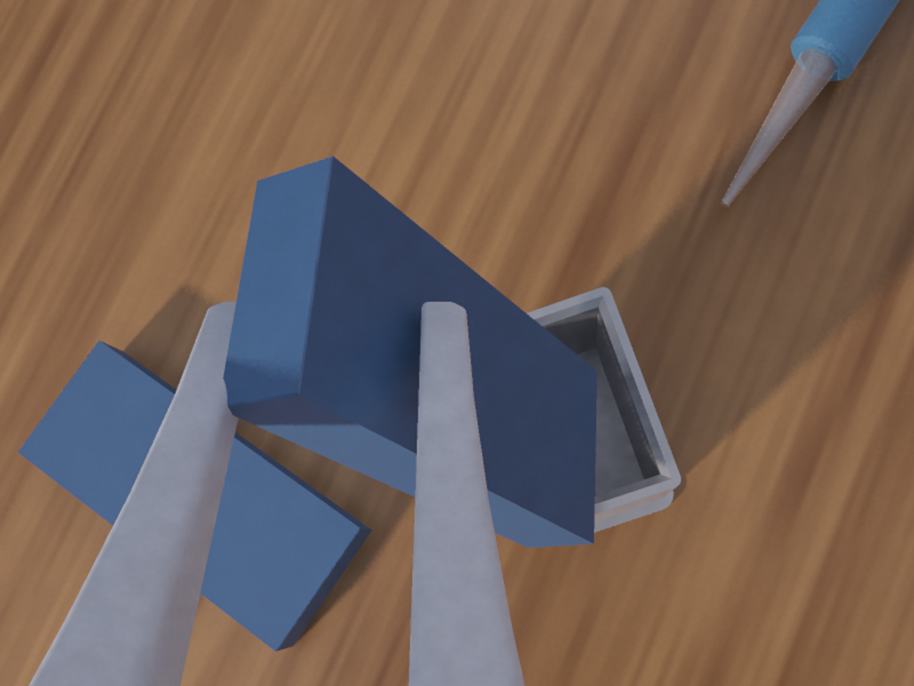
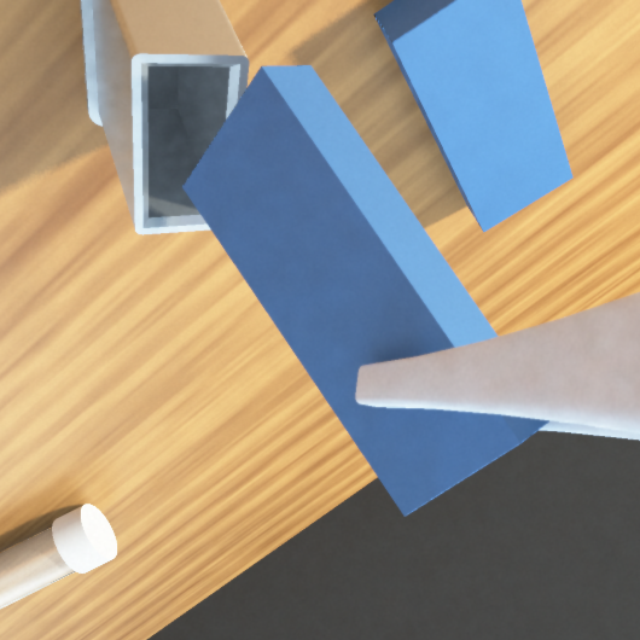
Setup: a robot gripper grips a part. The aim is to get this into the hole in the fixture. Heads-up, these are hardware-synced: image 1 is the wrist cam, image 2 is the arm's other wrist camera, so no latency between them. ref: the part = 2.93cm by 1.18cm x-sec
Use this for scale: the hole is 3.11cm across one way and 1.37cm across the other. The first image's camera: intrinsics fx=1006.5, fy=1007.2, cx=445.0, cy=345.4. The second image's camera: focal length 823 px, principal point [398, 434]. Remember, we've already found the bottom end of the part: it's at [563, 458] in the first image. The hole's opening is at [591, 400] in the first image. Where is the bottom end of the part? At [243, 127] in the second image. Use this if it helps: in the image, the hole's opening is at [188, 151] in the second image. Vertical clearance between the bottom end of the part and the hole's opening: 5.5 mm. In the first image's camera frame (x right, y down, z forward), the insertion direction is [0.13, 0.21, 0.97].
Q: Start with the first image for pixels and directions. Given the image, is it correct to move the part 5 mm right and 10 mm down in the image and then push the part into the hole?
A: Not yet. That move goes the wrong way. Tilt the part's back end 25° right and 12° down in the image, pivoting on its tip. Twist it 18° counterclockwise, as seen from its back end. Shift the part 5 mm right and 10 mm up in the image. Then guide it straight in.

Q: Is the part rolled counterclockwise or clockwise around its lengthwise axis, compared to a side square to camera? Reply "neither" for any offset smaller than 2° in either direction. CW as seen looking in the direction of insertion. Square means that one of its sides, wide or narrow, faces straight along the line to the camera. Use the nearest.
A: counterclockwise
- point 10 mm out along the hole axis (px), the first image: [592, 390]
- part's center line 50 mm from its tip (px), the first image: [387, 348]
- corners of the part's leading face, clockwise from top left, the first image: [535, 380], [597, 371], [594, 544], [528, 548]
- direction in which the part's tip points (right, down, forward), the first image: [0.54, 0.37, 0.76]
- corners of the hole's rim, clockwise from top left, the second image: [149, 70], [232, 71], [220, 217], [150, 222]
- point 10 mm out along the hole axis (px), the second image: [202, 186]
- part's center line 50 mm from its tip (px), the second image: [405, 365]
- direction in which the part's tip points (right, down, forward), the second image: [-0.56, -0.83, 0.05]
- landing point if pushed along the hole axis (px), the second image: [235, 109]
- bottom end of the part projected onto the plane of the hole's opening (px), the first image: [564, 461]

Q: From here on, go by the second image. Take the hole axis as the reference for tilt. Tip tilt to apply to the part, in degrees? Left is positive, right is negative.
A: -11°

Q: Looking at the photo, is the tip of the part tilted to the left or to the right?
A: To the left.

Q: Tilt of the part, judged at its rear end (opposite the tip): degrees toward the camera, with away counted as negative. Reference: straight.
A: -26°

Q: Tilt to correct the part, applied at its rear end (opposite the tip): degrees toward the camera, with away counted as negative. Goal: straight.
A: 26°
